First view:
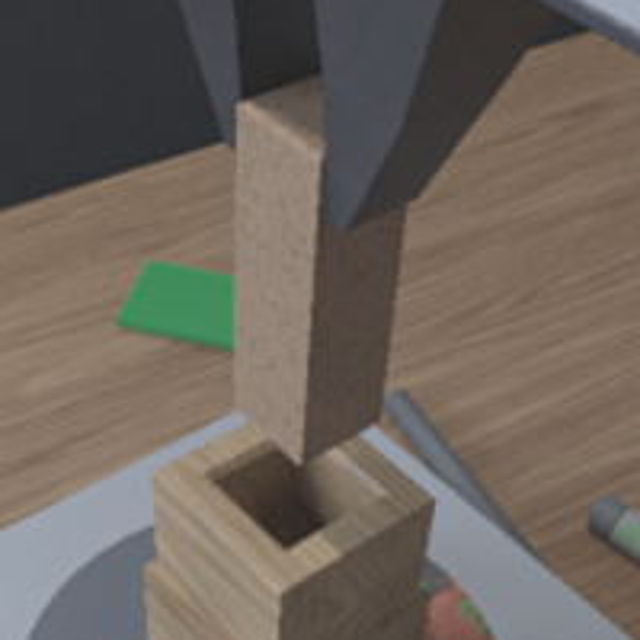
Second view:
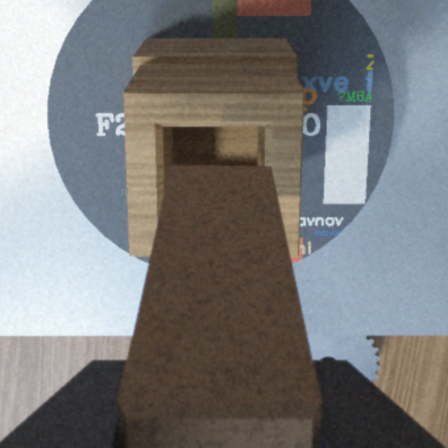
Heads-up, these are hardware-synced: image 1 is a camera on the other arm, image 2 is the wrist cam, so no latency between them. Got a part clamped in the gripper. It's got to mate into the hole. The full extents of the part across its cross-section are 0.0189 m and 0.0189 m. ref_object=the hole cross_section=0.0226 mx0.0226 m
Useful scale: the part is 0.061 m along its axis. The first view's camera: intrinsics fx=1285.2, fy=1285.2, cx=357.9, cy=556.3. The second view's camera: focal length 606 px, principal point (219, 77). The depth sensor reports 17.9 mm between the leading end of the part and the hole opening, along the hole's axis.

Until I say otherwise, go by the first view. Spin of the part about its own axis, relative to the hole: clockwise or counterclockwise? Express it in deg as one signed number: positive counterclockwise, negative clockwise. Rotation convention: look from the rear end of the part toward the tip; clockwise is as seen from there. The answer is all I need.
0
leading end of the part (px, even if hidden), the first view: (307, 418)
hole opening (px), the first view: (294, 484)
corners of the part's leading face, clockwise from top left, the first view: (241, 412), (312, 375), (372, 425), (301, 465)
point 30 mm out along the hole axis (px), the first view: (302, 364)
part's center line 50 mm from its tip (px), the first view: (323, 177)
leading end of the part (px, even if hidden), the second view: (220, 210)
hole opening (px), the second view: (214, 177)
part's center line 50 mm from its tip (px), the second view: (219, 405)
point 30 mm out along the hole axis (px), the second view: (212, 243)
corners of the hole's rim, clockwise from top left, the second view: (162, 128), (265, 128), (264, 224), (164, 224)
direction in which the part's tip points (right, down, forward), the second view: [0.00, -0.22, 0.97]
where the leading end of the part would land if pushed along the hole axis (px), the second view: (220, 174)
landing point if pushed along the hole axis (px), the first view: (302, 487)
